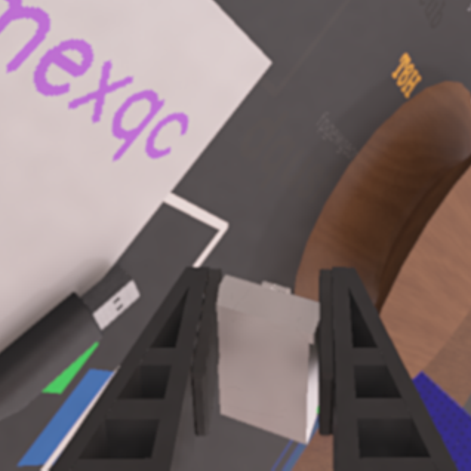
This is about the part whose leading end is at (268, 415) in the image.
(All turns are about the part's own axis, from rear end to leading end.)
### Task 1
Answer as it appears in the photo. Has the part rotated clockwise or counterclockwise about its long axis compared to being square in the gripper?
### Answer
clockwise
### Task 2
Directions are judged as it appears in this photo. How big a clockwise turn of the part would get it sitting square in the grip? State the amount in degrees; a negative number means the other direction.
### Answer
-19
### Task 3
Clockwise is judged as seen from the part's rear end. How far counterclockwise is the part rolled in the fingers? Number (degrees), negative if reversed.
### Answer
-19
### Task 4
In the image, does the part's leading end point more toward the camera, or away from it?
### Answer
away
